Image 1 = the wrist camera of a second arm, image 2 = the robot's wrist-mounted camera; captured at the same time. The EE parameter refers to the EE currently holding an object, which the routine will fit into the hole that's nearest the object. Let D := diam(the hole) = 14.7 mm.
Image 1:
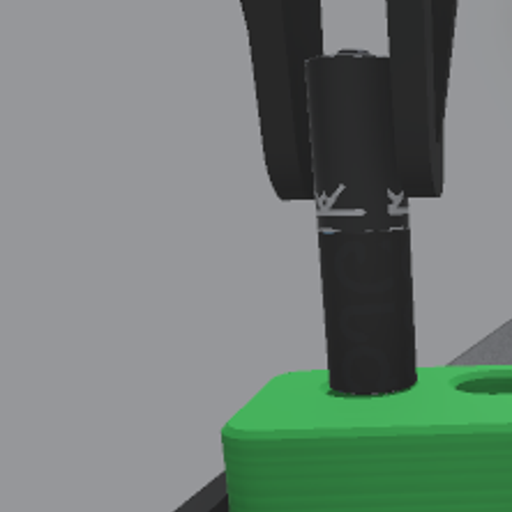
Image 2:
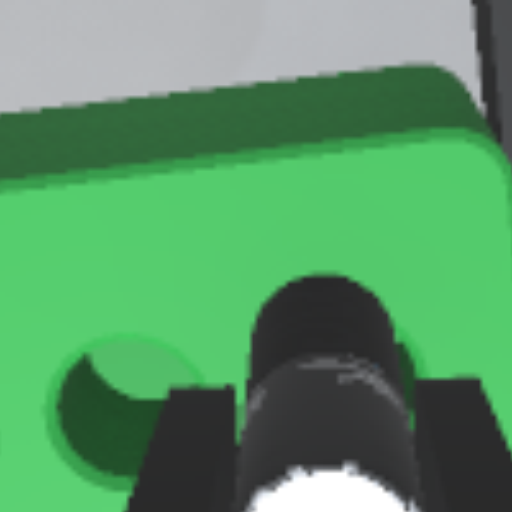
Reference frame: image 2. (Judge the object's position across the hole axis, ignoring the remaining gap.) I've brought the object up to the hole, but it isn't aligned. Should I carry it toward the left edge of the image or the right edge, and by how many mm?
The right edge, 2.0 mm
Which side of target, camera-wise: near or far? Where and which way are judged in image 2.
Near.
